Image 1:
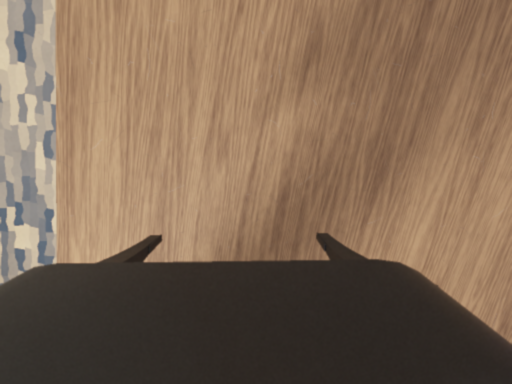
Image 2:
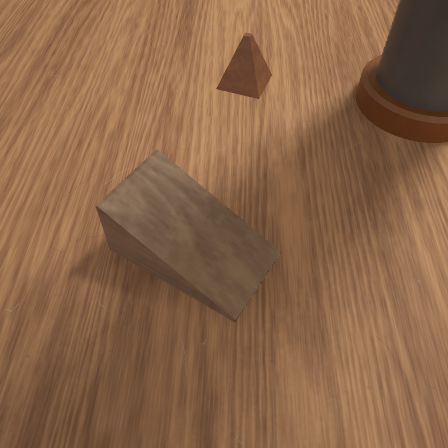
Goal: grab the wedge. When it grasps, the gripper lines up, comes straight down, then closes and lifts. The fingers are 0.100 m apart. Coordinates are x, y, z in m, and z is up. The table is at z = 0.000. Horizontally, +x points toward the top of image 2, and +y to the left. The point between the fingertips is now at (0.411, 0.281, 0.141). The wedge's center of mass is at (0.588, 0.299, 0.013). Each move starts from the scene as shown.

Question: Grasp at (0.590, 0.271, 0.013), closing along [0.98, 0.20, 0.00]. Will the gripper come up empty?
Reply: Yes.

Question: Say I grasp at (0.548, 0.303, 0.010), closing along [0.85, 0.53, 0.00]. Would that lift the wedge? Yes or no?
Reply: No
